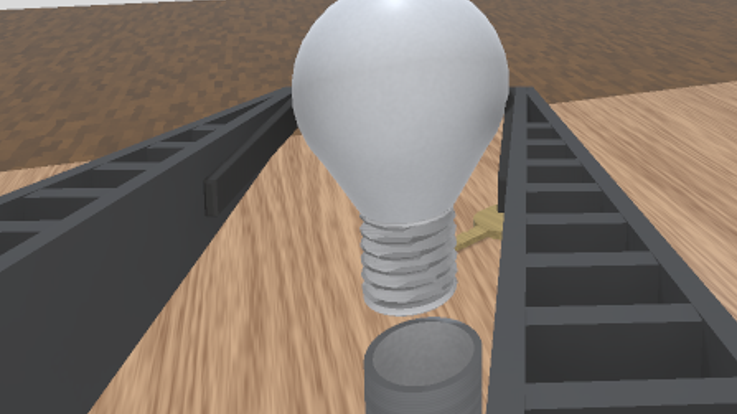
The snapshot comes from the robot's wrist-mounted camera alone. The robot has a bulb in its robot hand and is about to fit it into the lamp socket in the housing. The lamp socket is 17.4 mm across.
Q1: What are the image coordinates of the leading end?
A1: (410, 292)

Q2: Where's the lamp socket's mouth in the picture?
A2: (424, 351)

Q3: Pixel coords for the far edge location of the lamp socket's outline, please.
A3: (423, 322)

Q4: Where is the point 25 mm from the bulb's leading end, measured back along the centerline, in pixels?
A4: (406, 158)

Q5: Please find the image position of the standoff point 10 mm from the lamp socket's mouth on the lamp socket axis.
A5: (423, 299)

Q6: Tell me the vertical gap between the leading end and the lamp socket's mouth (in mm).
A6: 8.5

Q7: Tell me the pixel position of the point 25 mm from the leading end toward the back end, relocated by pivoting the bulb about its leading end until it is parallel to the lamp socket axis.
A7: (408, 159)

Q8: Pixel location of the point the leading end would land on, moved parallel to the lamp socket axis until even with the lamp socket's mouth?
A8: (411, 335)

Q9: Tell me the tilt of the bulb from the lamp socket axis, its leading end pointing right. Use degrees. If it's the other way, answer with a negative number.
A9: +1

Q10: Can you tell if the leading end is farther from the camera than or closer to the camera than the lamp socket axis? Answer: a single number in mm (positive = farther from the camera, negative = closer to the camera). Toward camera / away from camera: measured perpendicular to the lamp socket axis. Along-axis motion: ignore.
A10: +5.1

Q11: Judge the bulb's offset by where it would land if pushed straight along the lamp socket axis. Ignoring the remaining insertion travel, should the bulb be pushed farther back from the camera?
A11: No.

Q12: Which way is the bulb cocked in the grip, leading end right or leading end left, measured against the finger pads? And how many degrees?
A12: 1° right

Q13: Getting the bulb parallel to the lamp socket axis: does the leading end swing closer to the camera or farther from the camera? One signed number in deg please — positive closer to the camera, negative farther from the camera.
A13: -2

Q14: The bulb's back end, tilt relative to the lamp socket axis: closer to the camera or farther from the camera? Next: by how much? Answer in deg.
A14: 2° farther

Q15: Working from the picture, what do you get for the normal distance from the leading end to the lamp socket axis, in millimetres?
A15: 5.5
